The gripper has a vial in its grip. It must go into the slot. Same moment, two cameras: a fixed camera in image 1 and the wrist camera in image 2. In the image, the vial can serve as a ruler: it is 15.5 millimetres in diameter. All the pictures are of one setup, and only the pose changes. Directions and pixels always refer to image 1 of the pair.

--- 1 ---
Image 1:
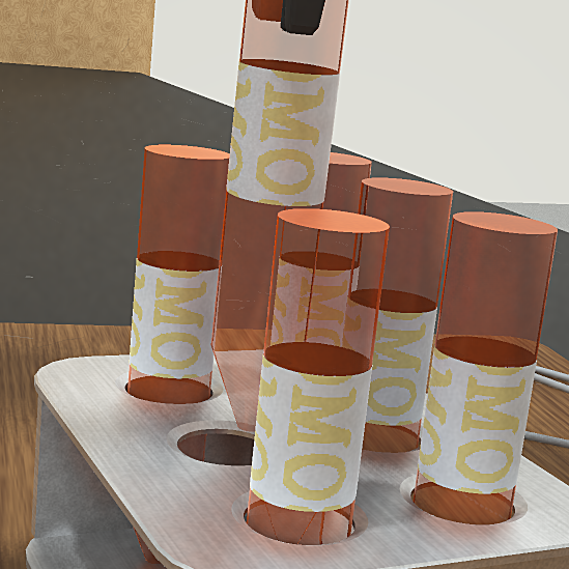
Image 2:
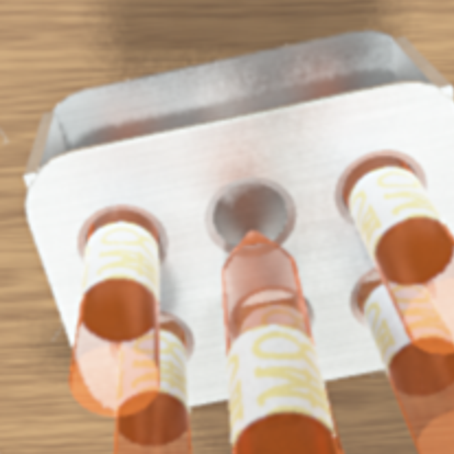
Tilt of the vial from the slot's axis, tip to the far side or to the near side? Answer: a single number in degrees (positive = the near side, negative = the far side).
-2
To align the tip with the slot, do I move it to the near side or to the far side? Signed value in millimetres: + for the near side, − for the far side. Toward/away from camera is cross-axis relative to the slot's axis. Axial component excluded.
1.4
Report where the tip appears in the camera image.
x=249, y=426
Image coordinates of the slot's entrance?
x=226, y=441

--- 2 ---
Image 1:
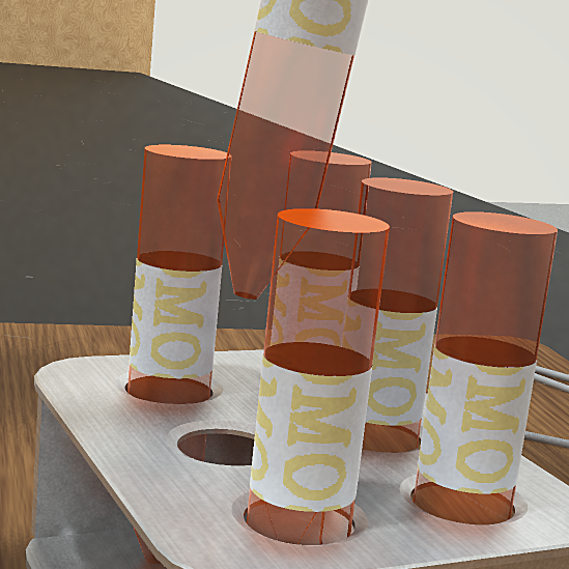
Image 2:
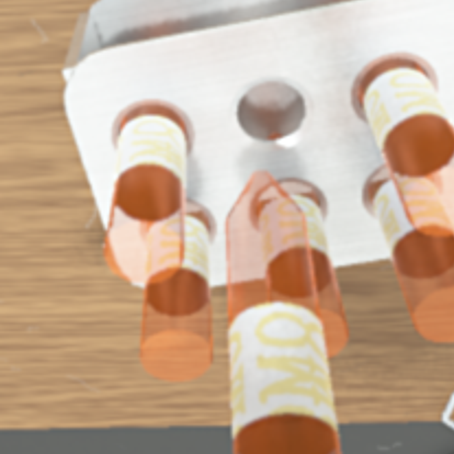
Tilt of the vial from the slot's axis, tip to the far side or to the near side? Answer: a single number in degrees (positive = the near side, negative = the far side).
1
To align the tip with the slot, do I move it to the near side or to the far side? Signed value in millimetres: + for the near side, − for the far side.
-4.6
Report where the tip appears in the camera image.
x=245, y=295
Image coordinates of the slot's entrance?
x=226, y=441

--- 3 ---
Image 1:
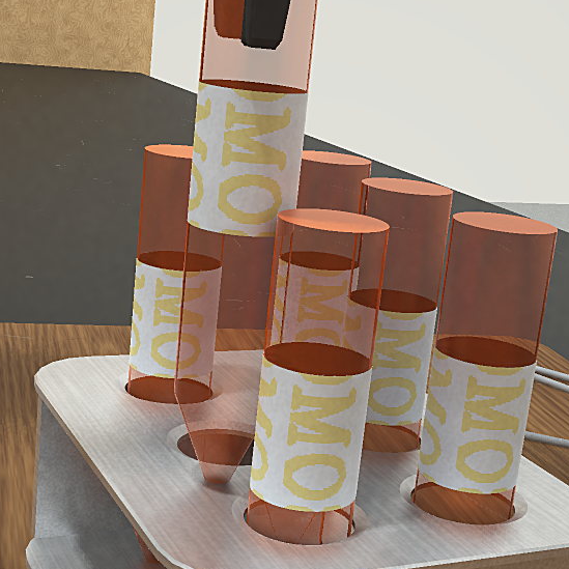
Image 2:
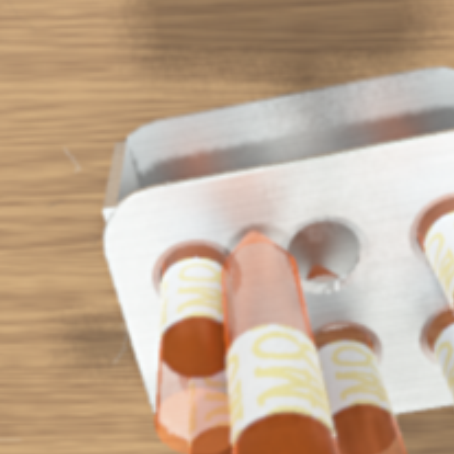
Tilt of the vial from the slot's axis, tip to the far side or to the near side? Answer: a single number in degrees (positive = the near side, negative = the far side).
0
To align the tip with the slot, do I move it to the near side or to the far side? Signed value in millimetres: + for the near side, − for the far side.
-16.1
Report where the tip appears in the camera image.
x=217, y=478
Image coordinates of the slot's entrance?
x=226, y=441

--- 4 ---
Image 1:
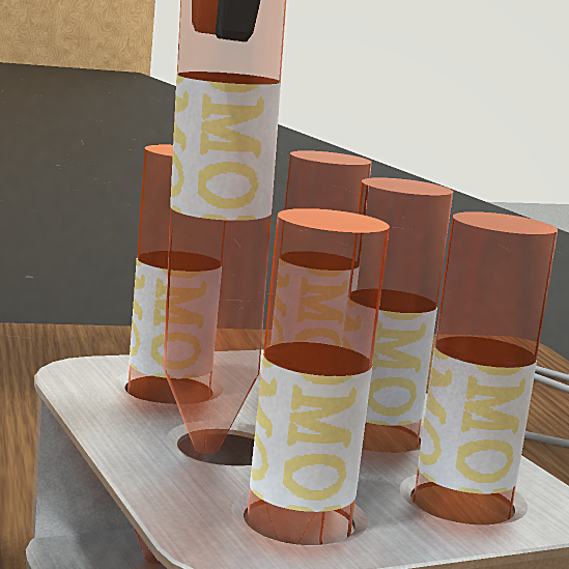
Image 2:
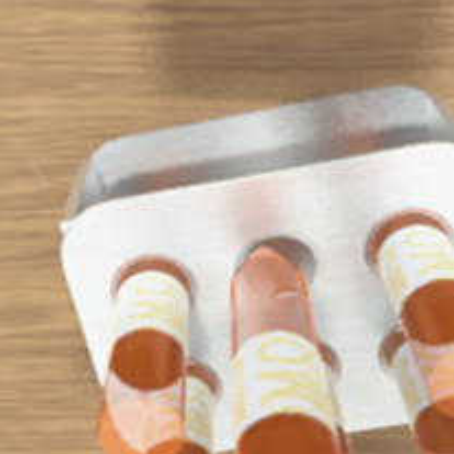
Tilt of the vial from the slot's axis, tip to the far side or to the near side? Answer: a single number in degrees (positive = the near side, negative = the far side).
-1
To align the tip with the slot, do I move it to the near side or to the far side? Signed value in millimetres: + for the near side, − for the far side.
-4.6
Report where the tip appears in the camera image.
x=206, y=449
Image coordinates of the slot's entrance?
x=226, y=441

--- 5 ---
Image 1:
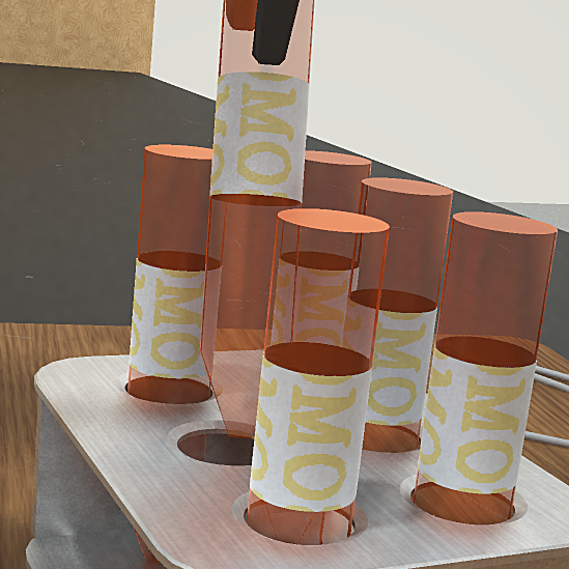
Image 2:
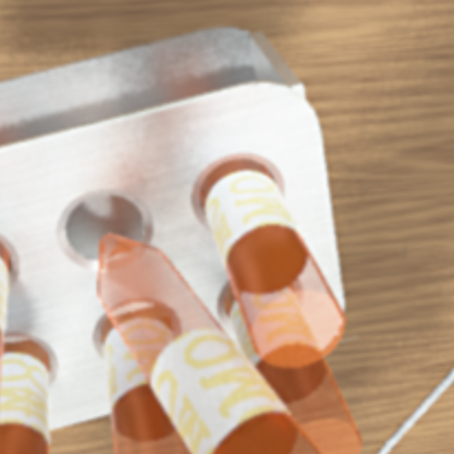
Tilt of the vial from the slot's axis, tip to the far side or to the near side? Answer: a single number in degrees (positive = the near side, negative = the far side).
17
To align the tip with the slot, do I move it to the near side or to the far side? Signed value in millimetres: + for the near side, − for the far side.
0.9
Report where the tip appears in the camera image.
x=240, y=437
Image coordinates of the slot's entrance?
x=226, y=441

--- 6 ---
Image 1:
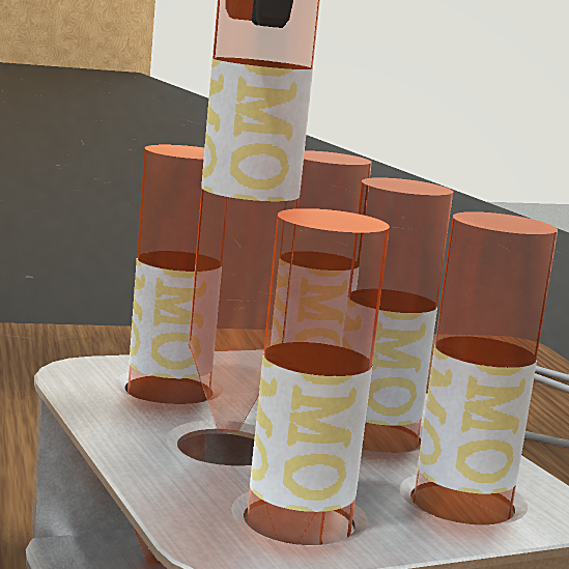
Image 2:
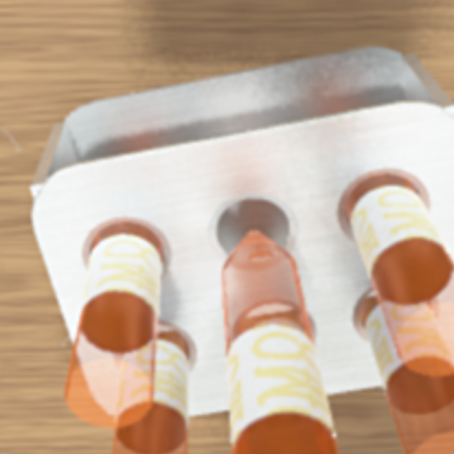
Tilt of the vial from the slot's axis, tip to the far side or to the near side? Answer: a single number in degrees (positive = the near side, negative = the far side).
0
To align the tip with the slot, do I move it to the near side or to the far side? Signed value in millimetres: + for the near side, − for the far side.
0.0
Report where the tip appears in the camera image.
x=228, y=428
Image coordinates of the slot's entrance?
x=226, y=441
